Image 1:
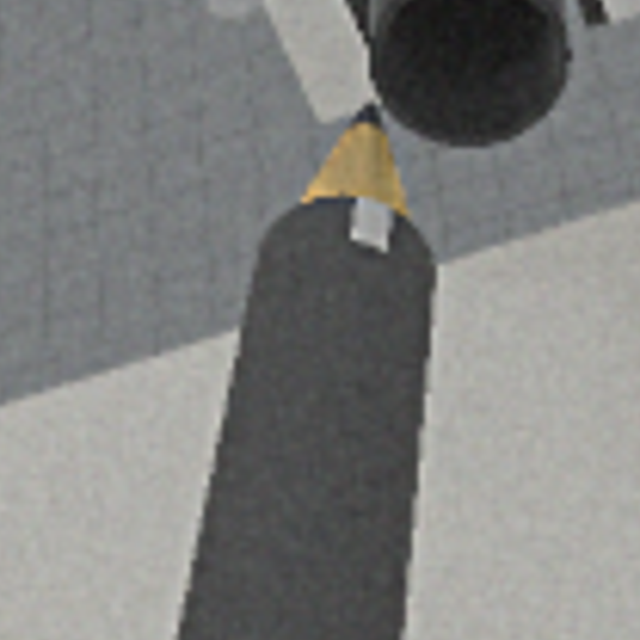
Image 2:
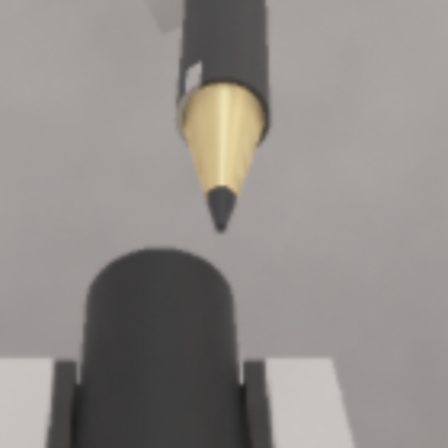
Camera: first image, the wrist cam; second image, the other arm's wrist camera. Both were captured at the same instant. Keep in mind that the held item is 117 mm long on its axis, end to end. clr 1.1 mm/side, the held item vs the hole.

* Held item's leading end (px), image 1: (370, 108)
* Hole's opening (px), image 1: (469, 58)
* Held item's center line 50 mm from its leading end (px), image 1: (323, 417)
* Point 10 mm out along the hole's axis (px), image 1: (471, 107)
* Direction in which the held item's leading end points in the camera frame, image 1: [0.11, -0.53, 0.84]
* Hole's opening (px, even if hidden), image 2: (160, 308)
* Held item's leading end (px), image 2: (220, 228)
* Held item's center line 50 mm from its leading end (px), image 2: (224, 57)
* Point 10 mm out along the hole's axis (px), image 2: (160, 263)
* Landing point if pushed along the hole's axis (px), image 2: (224, 281)
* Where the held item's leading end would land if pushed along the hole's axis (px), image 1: (372, 50)
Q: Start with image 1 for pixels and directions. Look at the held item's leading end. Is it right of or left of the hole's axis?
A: Left
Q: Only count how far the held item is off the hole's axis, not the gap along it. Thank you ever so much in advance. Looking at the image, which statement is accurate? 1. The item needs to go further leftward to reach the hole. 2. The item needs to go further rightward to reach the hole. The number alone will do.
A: 2
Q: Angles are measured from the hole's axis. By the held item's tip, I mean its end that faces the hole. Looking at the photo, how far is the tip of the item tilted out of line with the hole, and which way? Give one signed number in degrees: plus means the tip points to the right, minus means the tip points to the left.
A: 3°
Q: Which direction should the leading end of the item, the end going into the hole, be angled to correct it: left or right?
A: left
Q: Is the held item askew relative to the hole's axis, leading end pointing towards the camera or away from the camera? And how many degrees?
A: 0°
